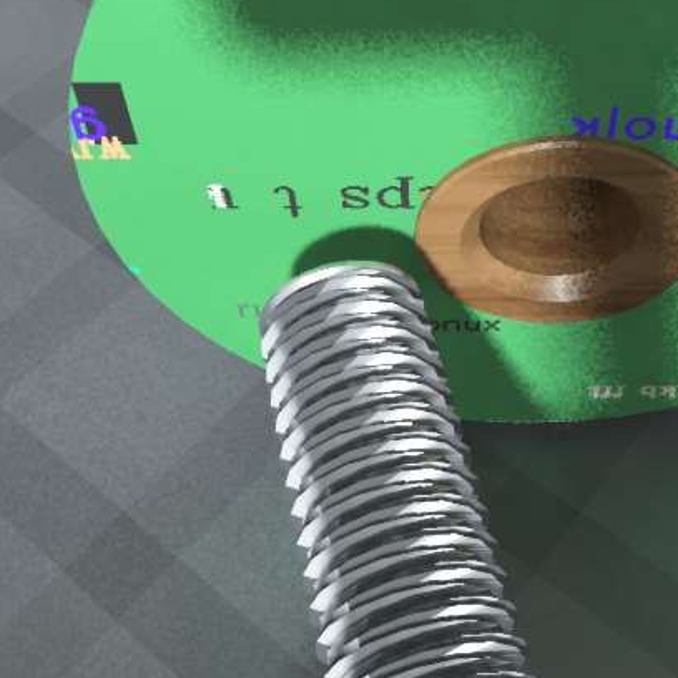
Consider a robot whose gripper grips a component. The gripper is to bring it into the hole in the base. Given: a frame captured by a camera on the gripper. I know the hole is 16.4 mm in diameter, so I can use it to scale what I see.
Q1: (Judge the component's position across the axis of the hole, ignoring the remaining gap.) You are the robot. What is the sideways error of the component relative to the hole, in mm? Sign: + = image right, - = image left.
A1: -21.6 mm
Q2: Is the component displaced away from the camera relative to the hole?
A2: No
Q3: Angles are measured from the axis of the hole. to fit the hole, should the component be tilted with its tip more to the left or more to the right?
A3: right
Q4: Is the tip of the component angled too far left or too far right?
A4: Too far left
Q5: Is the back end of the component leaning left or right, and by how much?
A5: Right, 14.6°
